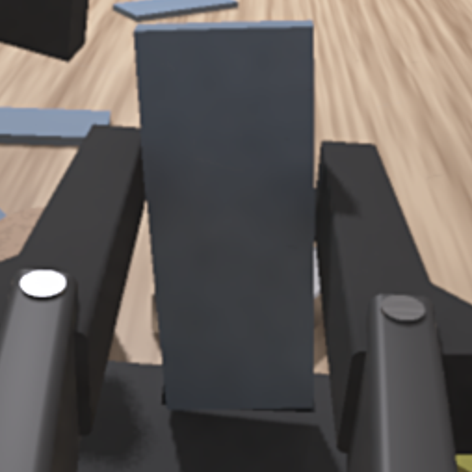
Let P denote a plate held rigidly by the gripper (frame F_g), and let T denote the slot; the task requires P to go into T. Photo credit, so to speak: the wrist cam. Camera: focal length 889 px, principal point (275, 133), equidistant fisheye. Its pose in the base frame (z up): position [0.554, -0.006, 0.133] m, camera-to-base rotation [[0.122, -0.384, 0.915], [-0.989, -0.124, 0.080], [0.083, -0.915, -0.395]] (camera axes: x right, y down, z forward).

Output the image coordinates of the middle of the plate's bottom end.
(240, 403)
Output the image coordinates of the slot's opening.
(238, 398)
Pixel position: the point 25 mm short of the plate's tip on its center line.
(234, 281)
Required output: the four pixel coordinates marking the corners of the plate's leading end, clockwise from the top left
(168, 397), (312, 394), (313, 408), (167, 410)
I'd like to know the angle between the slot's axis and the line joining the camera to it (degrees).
50
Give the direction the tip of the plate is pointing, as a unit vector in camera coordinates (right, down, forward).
[0.02, 0.93, 0.38]
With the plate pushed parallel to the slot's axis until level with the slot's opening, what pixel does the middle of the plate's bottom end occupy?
(239, 414)
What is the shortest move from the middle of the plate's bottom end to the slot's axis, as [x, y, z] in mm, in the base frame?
[4.3, 0.8, 0.0]
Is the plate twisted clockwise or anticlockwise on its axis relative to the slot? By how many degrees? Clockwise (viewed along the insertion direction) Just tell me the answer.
1° clockwise
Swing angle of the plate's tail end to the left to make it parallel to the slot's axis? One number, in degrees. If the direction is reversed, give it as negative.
-6
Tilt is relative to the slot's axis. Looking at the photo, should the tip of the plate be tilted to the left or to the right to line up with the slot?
To the left.
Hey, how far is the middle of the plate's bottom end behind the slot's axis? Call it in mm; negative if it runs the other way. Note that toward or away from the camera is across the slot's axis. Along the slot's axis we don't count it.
-4
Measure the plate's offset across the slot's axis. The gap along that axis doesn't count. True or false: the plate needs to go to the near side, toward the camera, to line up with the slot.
False
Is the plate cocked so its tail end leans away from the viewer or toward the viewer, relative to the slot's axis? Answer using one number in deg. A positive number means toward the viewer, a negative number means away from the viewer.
-1
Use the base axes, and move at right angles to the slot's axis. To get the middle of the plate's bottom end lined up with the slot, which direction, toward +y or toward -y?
+y
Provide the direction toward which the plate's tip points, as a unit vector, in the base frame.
[-0.01, -0.10, -0.99]
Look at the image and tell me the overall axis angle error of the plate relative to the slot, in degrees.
6
